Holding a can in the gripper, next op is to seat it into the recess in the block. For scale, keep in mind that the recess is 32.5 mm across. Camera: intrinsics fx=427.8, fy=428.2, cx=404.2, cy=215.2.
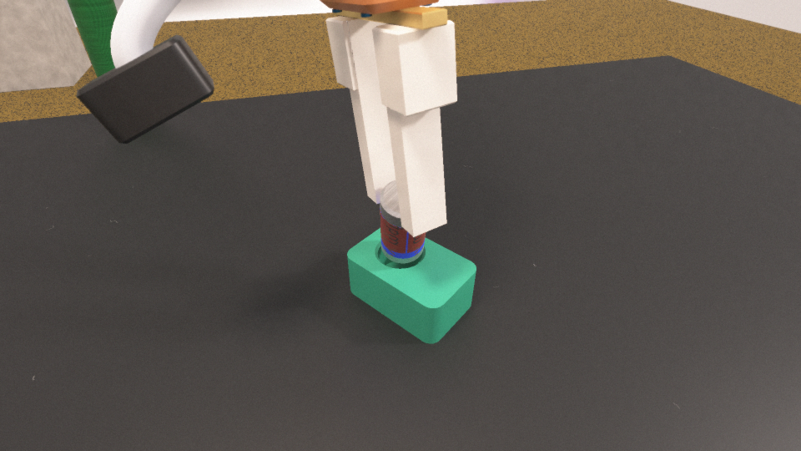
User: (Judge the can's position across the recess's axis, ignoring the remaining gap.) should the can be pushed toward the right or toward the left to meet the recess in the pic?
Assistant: toward the left
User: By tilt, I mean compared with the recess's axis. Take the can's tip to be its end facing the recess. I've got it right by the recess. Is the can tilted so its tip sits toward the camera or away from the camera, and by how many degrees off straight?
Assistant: Tip away from the camera, 18°
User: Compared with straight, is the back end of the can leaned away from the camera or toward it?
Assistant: Toward the camera
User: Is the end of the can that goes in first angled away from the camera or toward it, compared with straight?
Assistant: away
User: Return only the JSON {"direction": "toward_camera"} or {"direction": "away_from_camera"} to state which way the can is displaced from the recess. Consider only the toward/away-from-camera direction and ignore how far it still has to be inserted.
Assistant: {"direction": "toward_camera"}
